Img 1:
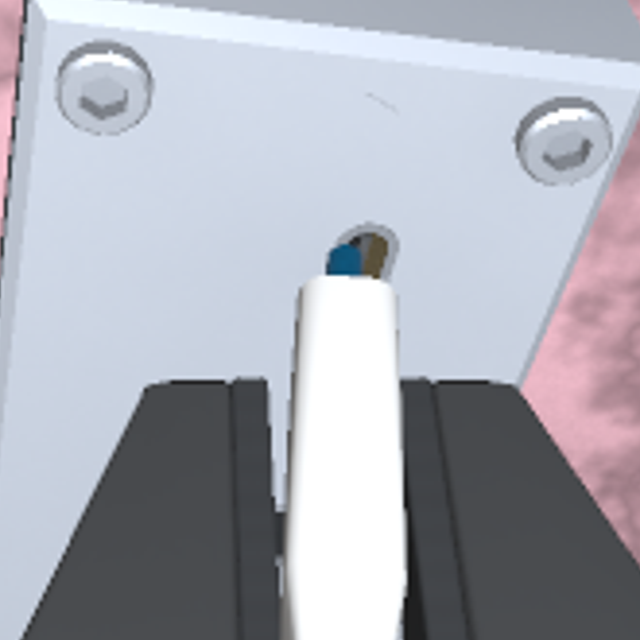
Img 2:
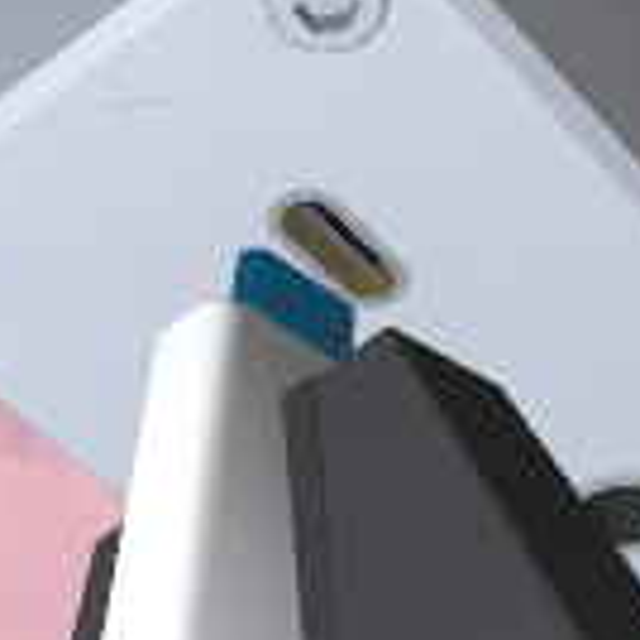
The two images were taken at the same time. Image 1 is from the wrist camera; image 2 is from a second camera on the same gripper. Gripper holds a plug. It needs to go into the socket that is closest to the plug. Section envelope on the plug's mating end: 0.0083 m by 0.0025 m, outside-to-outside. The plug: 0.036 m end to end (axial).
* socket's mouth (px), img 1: [357, 278]
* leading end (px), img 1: [341, 286]
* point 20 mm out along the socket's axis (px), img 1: [394, 482]
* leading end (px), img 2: [296, 284]
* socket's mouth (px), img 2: [339, 250]
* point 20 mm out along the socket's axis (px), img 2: [340, 512]
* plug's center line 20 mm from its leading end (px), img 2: [262, 577]
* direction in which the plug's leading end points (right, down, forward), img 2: [0.16, -0.74, 0.65]
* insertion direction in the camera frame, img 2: [0.10, -0.68, 0.73]
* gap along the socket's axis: 0.29 cm
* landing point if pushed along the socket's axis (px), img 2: [297, 250]
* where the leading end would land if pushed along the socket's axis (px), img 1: [337, 260]
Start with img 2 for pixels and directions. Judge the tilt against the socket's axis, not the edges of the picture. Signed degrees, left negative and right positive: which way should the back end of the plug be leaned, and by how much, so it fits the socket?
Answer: +4°
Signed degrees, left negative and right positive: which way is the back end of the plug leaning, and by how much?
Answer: -4°
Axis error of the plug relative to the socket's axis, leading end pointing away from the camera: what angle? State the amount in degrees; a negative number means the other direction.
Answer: -5
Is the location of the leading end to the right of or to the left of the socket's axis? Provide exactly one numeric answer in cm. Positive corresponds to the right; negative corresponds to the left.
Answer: -0.24
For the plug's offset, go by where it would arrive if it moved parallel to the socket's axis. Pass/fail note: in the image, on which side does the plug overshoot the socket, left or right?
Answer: Left
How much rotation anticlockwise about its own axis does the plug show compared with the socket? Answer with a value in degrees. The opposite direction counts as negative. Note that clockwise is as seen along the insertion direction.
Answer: 9
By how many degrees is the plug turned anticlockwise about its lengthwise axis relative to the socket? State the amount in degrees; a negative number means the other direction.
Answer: 9
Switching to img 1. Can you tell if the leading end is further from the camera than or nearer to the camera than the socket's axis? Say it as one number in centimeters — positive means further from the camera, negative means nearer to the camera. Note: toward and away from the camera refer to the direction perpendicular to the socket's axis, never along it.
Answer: -0.21
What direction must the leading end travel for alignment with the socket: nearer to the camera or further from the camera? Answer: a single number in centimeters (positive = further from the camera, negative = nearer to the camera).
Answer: 0.21
